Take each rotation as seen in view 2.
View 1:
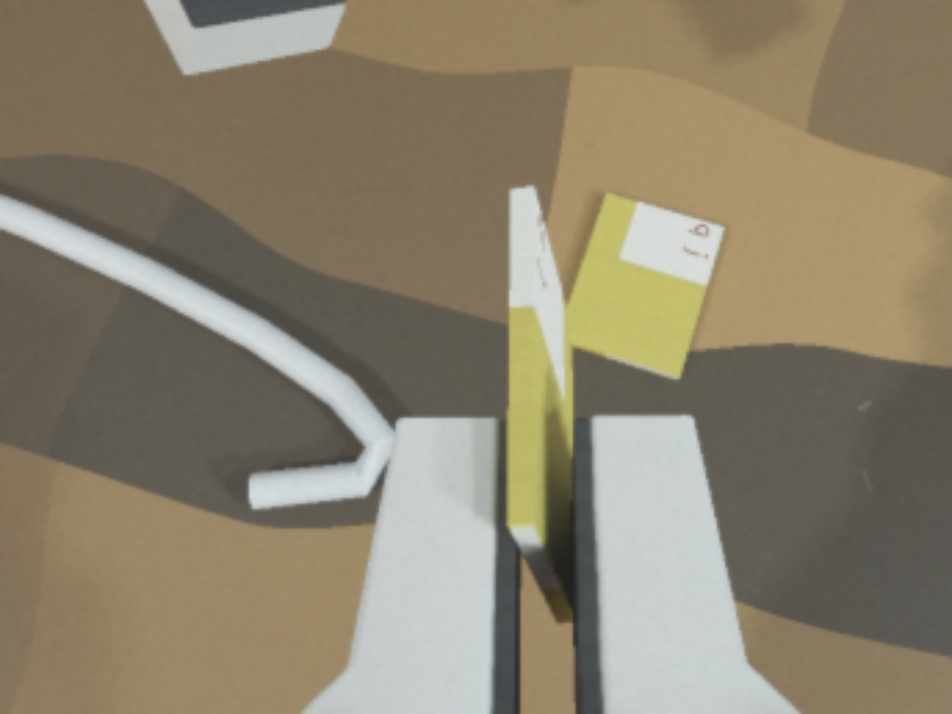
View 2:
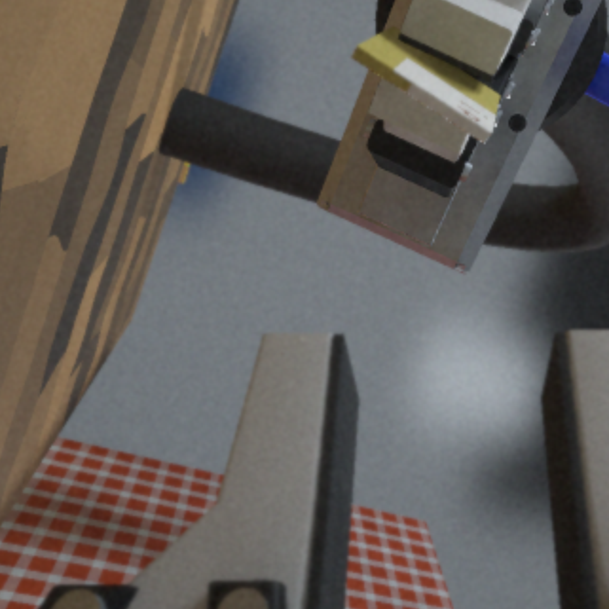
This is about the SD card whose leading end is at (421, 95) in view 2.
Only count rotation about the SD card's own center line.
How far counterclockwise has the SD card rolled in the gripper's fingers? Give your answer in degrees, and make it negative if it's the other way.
-9

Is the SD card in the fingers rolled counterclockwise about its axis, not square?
No

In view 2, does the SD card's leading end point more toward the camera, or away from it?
Toward
